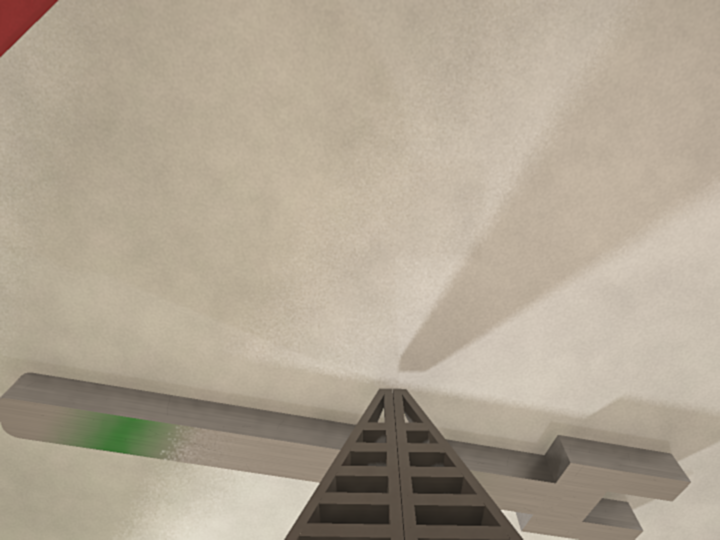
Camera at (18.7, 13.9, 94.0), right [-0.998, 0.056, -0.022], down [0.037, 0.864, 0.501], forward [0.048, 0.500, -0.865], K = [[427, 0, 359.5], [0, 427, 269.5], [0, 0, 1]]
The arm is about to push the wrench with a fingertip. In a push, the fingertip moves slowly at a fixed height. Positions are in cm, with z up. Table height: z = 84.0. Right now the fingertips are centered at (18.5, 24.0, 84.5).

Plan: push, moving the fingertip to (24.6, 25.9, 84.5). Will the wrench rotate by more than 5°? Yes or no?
Yes

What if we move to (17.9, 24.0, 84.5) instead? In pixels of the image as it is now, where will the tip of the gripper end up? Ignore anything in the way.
(411, 394)

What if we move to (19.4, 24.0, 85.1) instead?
(363, 412)

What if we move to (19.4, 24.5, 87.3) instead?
(362, 492)
